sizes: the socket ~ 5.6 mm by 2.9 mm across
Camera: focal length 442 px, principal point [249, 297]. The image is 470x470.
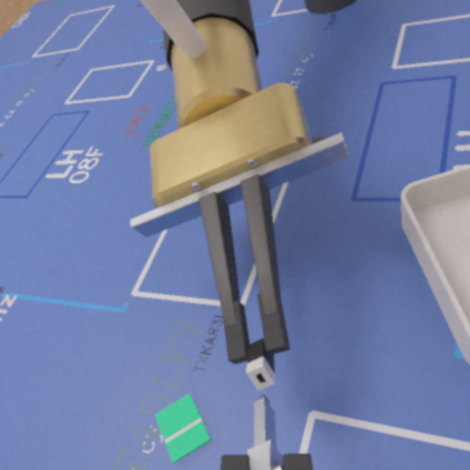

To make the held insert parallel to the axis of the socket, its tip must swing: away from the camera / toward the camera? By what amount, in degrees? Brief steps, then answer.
Tip at [264, 398]
30 mm back along its center line: [265, 452]
If it were straight, that would be at [263, 450]
The difference has a component of 1.8 px away from the camera
At about 2.15 px/mm, that's 1.8 / 2.15 = 0.8 mm
Its back end leans asin(0.8 / 30) = 2° that way, so its tip points toward the camera
Final answer: 2 degrees away
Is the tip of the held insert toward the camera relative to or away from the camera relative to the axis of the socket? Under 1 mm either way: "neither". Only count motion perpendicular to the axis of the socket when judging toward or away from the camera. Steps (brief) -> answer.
Tip at [264, 398], socket at [260, 378]
Gap along the axis ≈ 9.8 mm
Pushed straight in, it lands at [264, 384]
Its miss has a component of 5.7 px away from the camera
Scale that way ≈ 1.91 px/mm
Offset = 5.7 / 1.91 = 3.0 mm
Final answer: Away
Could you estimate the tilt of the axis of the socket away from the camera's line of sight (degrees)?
35
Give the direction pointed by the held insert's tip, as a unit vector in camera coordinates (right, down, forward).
[0.01, -0.44, 0.90]
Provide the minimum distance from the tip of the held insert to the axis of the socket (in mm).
3.5
